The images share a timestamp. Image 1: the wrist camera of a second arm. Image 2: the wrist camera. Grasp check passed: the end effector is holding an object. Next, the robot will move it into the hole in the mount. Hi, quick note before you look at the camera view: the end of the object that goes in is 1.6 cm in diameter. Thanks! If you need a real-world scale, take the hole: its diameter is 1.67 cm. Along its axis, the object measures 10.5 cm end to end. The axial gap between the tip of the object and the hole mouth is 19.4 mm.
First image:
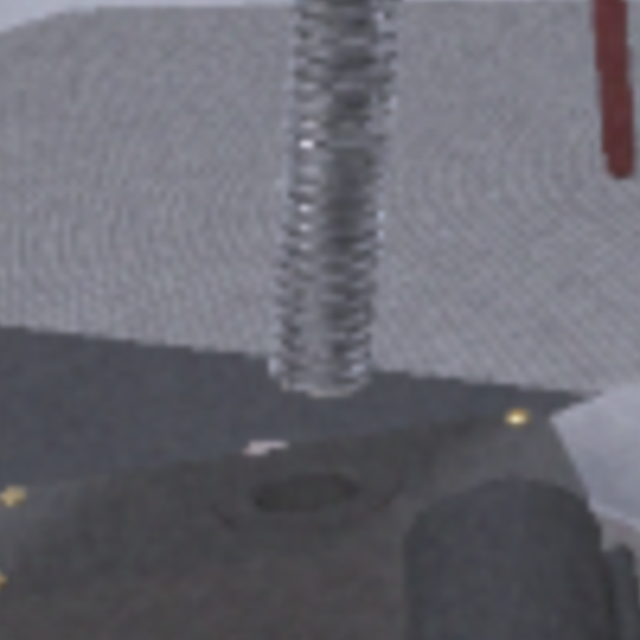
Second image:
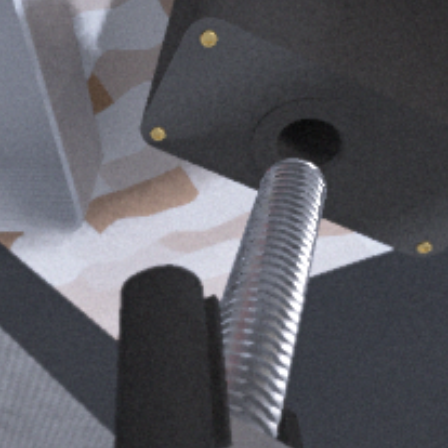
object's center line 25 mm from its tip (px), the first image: (330, 226)
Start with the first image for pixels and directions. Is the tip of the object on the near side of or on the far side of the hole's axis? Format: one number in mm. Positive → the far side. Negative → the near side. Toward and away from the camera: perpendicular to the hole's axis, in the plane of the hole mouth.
-2
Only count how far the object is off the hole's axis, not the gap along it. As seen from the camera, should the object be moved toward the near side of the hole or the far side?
far
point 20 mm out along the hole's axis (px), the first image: (288, 371)
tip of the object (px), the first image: (318, 374)
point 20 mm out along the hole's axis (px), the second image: (305, 199)
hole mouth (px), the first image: (306, 487)
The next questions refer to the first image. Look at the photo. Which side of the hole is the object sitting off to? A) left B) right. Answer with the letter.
B
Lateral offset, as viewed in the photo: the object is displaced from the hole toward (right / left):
Right
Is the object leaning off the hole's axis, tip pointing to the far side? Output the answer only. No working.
yes
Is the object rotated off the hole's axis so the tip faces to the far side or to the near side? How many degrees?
9° to the far side
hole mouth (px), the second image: (308, 147)
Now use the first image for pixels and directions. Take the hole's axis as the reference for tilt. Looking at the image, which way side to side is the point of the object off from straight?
Left
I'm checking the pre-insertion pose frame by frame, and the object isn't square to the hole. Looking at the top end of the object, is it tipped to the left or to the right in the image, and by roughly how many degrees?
To the right, about 11°
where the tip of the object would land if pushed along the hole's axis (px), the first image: (336, 488)
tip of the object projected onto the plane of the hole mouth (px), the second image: (296, 135)
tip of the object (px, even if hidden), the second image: (294, 185)
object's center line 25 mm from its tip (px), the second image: (278, 241)
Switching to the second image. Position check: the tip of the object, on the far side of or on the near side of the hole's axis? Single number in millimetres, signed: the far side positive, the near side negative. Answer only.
-4
